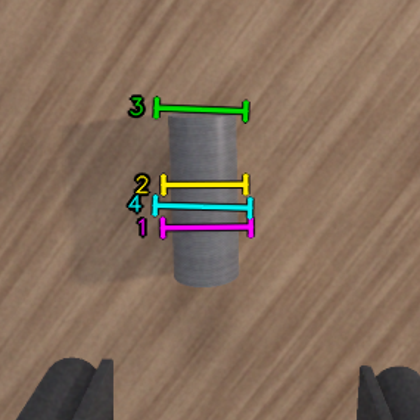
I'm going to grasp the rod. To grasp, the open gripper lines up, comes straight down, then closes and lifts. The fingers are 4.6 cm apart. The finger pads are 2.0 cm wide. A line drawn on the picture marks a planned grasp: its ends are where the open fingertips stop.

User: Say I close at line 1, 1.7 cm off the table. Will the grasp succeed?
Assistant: Yes
